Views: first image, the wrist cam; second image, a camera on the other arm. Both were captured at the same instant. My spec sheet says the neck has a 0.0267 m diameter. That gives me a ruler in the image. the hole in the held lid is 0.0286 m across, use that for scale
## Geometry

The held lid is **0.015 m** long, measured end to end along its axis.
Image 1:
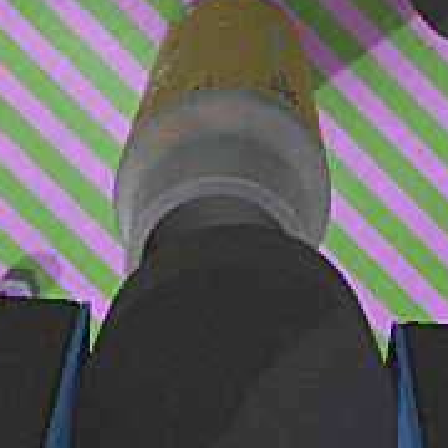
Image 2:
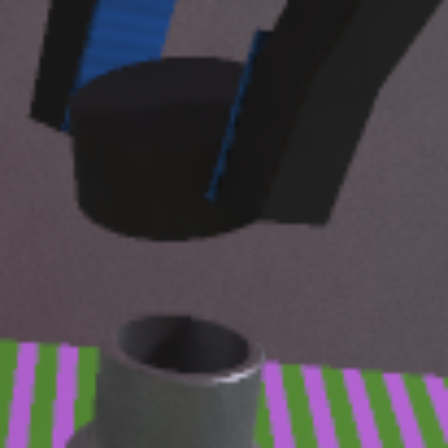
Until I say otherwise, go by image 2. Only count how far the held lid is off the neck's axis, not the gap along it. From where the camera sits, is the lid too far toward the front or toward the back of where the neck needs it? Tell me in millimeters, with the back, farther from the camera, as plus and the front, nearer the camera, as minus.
+0.8 mm

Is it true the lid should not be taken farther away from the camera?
Yes

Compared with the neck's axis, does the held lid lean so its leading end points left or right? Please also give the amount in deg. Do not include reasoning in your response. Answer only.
Right, 8°

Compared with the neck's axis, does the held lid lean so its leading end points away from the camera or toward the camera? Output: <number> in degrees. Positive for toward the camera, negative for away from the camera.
-8

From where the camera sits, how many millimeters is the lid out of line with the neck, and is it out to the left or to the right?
3.2 mm, to the left
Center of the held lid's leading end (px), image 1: [235, 370]
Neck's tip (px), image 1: [217, 269]
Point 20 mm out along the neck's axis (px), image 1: [211, 355]
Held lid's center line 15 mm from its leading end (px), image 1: [235, 434]
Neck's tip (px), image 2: [182, 343]
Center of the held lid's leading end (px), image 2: [180, 191]
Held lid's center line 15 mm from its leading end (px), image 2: [175, 101]
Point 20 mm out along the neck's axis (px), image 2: [196, 226]
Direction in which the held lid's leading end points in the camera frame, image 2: [0.10, 0.83, 0.54]
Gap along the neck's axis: 25.3 mm
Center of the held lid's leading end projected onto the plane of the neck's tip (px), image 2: [163, 339]
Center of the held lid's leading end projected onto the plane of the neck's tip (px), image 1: [238, 259]

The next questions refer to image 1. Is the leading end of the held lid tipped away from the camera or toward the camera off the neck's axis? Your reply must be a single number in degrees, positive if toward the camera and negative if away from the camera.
-12

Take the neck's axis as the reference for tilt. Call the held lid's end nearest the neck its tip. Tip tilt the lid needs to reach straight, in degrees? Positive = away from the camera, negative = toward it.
-12°

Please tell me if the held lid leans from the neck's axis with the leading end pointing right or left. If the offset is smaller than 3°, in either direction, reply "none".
none

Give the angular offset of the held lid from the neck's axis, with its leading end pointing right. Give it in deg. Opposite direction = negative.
0
